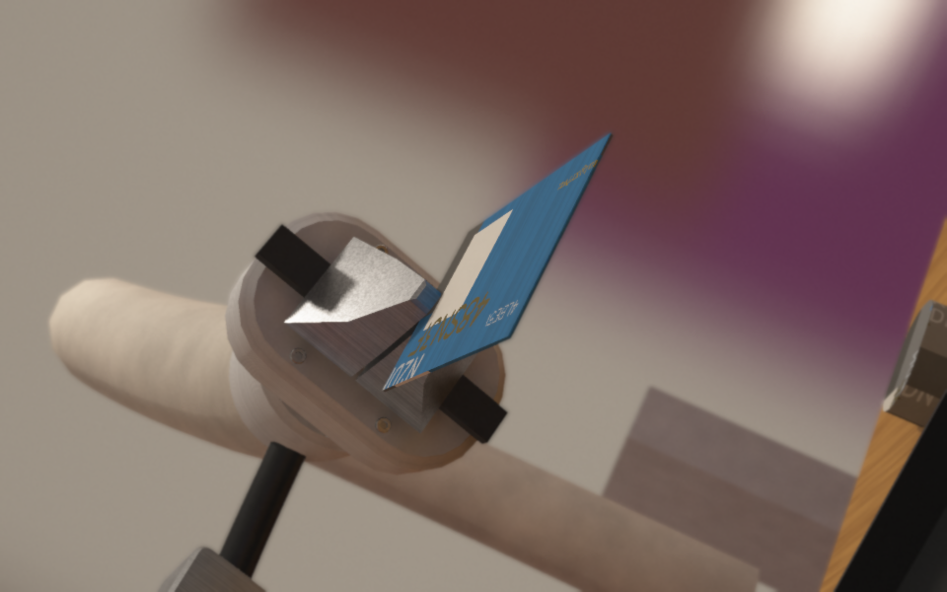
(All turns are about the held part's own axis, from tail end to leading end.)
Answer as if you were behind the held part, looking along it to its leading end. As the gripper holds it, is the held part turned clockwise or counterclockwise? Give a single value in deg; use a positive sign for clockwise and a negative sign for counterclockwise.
+8

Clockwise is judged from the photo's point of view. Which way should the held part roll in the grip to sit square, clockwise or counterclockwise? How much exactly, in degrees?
8° clockwise

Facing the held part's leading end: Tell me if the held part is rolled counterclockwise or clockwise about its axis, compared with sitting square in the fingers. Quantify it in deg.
8° counterclockwise
